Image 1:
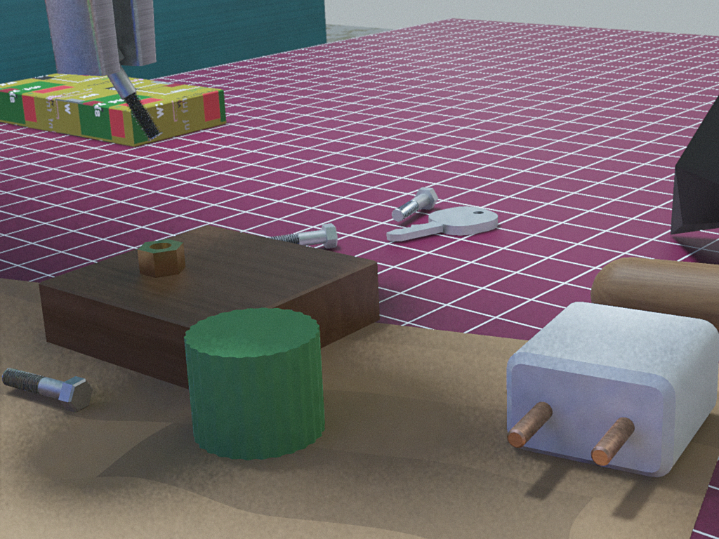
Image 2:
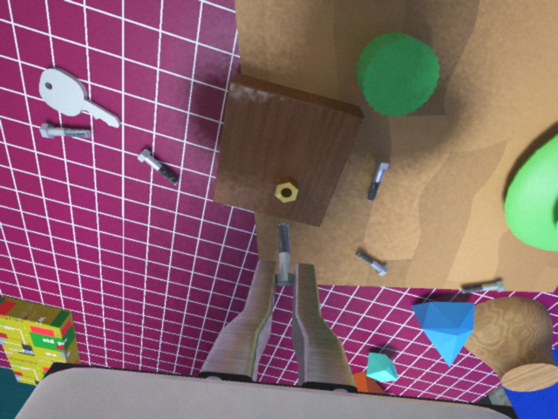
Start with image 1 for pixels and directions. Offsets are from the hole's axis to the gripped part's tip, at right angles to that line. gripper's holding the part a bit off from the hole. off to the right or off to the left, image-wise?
to the right
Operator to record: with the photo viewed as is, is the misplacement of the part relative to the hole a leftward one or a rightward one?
Rightward
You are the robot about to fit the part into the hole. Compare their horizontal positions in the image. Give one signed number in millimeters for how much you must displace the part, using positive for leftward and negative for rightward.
+1.7 mm
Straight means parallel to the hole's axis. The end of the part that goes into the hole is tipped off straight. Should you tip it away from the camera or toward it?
away
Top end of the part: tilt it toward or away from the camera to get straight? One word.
toward
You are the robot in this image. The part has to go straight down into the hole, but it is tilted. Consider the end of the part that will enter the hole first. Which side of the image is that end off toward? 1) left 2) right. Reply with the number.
2
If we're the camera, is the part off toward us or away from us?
toward us
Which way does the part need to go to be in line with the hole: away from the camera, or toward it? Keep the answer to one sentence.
It needs to go away from the camera.
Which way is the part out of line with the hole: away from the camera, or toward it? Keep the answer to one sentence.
It is out of line toward the camera.
